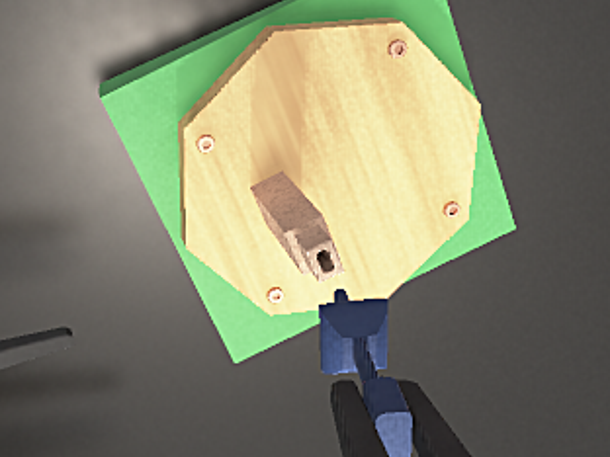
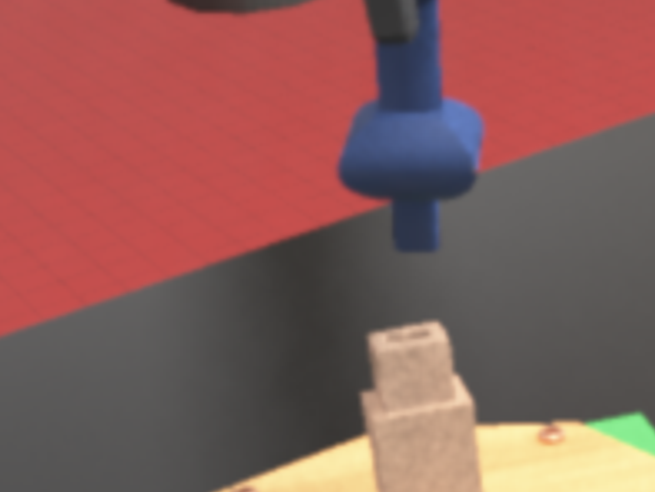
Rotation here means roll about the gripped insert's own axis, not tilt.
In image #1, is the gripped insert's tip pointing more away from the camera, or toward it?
away
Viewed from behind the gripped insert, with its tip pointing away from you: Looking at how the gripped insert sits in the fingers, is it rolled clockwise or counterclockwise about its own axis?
counterclockwise
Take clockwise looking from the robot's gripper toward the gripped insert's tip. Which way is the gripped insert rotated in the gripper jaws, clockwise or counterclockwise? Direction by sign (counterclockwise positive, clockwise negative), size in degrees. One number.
7
